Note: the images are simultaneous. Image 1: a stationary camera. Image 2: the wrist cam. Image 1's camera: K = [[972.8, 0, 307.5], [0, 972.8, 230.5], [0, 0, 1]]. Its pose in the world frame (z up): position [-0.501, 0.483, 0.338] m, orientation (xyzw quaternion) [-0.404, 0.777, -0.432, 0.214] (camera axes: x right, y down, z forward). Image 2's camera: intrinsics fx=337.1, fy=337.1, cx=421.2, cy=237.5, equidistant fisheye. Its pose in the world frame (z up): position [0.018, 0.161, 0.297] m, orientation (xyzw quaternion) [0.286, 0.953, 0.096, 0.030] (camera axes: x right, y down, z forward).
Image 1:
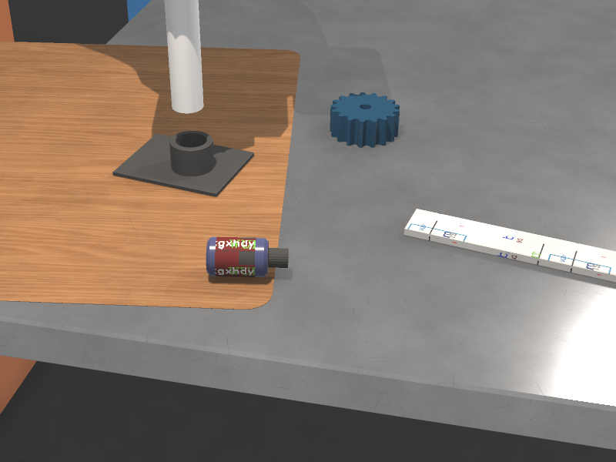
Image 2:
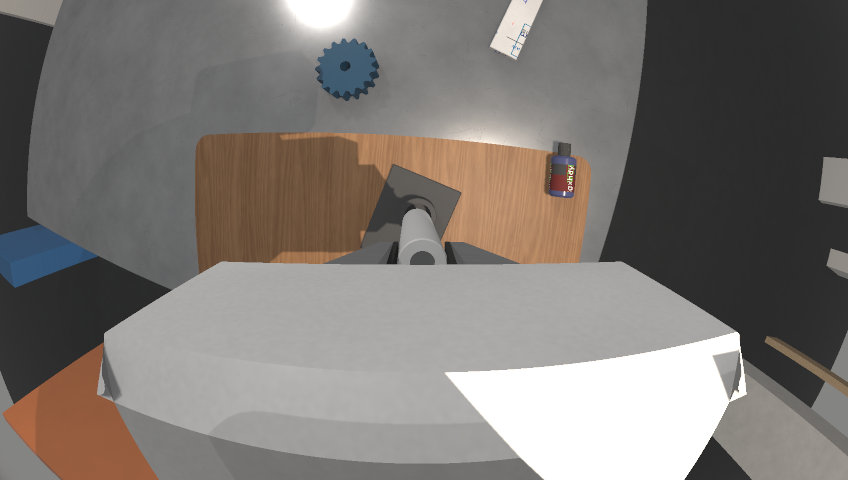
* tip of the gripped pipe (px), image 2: [416, 223]
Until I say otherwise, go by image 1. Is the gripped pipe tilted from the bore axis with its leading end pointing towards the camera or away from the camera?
away
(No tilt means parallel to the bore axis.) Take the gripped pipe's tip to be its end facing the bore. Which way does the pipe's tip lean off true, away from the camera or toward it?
Away
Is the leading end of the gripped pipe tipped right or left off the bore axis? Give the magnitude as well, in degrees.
0 degrees
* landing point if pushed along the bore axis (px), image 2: [417, 218]
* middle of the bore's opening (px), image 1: [191, 140]
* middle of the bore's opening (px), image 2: [417, 216]
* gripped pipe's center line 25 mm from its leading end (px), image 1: [185, 72]
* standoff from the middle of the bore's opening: 26.1 mm
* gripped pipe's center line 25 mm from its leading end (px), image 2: [417, 229]
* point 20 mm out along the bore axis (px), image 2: [417, 220]
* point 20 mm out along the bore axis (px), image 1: [189, 114]
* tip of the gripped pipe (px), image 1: [187, 106]
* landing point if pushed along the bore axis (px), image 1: [189, 140]
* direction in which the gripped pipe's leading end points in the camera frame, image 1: [-0.02, 0.82, 0.57]
